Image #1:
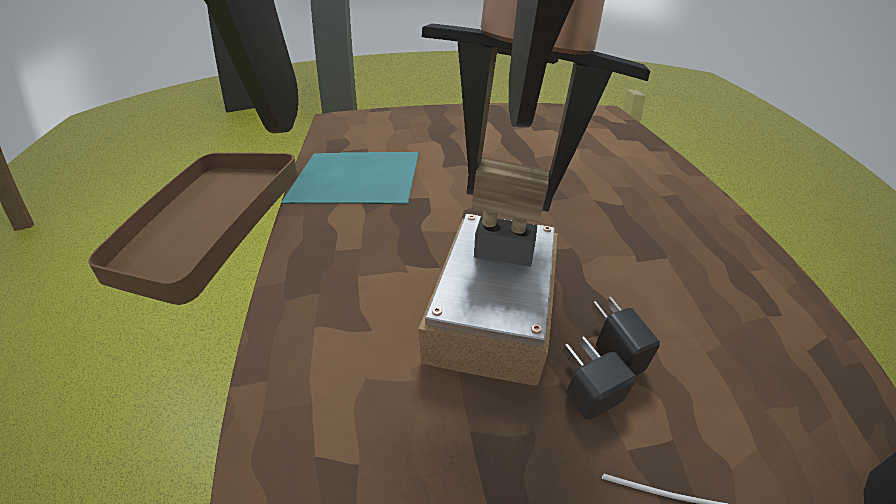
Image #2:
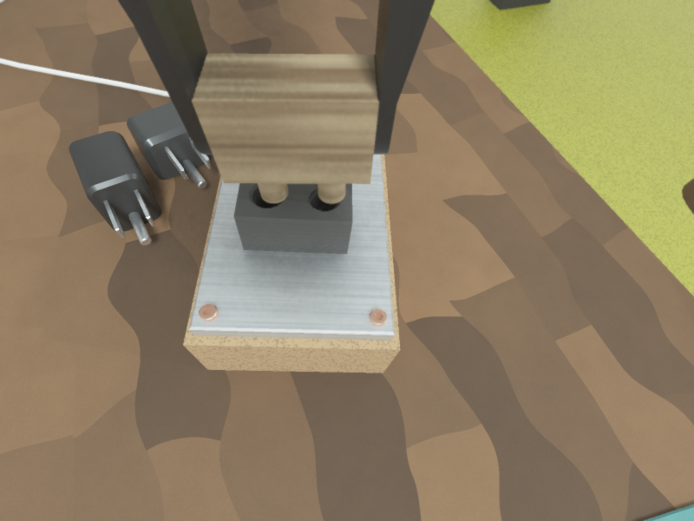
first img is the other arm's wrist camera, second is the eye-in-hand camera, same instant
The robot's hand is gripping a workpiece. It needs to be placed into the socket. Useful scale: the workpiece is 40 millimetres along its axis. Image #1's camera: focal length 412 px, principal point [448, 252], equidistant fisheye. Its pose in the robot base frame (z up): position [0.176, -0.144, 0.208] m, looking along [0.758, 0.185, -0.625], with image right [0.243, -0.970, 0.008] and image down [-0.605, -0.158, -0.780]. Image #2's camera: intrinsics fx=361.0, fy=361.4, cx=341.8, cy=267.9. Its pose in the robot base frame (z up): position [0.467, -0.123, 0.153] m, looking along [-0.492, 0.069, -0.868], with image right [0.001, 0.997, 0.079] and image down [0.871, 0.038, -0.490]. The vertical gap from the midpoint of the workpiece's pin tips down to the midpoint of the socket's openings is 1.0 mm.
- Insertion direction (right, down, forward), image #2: [-0.08, 0.49, 0.87]
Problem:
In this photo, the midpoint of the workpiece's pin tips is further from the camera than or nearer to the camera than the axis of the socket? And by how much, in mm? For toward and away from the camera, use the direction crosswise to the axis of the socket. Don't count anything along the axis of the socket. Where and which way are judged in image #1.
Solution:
Further, 0.1 mm
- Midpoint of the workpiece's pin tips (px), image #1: [503, 226]
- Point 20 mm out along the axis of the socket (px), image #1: [510, 201]
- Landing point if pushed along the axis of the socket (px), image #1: [503, 228]
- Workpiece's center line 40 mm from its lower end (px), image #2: [288, 77]
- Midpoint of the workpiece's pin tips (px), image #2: [303, 194]
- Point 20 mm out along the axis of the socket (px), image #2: [293, 148]
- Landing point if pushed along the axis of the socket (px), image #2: [303, 196]
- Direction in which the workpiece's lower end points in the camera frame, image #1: [-0.08, 0.76, 0.64]
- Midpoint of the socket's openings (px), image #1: [507, 228]
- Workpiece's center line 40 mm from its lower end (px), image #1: [513, 170]
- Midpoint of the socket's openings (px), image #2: [295, 196]
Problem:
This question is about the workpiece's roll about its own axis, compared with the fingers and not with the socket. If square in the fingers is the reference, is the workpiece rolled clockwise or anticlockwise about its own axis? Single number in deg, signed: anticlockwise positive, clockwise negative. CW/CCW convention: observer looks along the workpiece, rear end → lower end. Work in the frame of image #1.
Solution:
0
